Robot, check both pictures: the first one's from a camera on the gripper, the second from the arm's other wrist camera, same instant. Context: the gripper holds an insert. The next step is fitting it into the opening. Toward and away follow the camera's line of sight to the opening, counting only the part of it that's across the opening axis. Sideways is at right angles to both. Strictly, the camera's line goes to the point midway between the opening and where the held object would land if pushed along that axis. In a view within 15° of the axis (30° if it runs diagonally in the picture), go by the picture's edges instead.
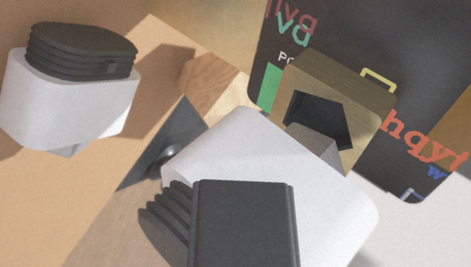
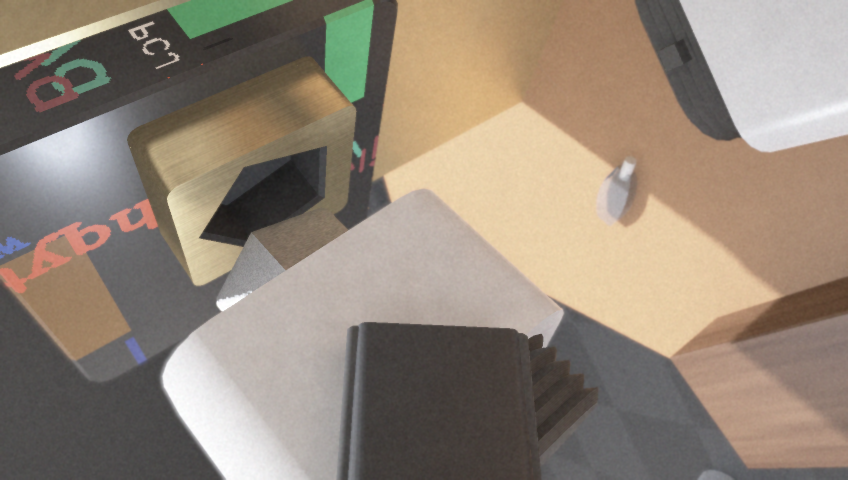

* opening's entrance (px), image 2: (271, 200)
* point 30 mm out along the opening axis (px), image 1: (272, 173)
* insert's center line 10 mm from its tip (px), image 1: (297, 170)
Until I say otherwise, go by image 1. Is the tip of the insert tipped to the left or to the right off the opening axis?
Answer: right
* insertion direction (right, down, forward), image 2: [-0.60, -0.73, 0.32]
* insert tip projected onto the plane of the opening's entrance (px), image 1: (330, 134)
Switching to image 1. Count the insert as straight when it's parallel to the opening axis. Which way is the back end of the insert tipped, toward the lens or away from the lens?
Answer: Away from the lens
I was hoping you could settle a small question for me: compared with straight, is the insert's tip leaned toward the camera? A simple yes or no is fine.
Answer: Yes
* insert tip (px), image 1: (314, 152)
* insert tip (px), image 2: (277, 259)
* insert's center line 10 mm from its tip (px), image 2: (309, 295)
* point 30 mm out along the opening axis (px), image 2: (358, 317)
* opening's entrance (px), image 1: (316, 124)
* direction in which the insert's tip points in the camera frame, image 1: [0.67, -0.57, 0.48]
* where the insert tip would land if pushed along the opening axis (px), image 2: (244, 214)
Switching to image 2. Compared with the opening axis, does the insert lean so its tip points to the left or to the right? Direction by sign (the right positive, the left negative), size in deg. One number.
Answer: -5
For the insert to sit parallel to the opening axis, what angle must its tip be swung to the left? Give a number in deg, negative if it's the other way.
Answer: -5
